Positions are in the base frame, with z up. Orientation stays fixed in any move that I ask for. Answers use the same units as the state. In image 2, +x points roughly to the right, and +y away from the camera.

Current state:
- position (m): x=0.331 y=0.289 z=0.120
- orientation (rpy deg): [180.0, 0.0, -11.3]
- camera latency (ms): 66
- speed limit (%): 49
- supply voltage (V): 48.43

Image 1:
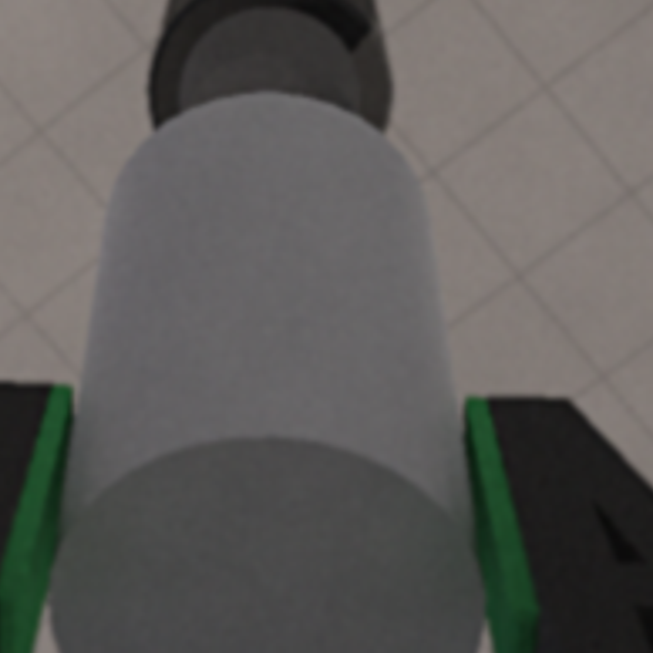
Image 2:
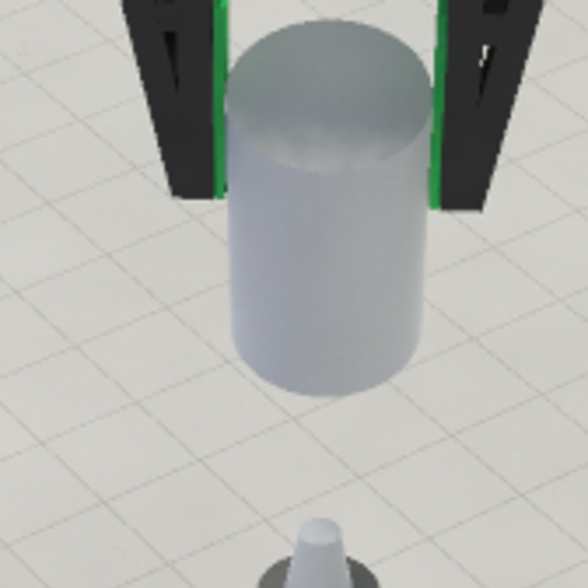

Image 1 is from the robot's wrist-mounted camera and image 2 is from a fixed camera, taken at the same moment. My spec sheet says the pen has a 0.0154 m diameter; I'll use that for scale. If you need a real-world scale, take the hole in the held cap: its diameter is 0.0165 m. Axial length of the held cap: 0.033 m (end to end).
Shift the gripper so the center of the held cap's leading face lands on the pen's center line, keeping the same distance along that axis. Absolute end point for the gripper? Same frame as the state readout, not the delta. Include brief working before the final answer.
Now at x=0.331 y=0.289 z=0.120
Move by x=-0.001 y=-0.003 z=0.000
x: 0.331 - 0.001 = 0.330
y: 0.289 - 0.003 = 0.286
z: 0.120 + 0.000 = 0.120
Answer: x=0.330 y=0.286 z=0.120
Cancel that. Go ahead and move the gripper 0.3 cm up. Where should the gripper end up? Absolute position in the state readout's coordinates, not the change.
x=0.331 y=0.289 z=0.123
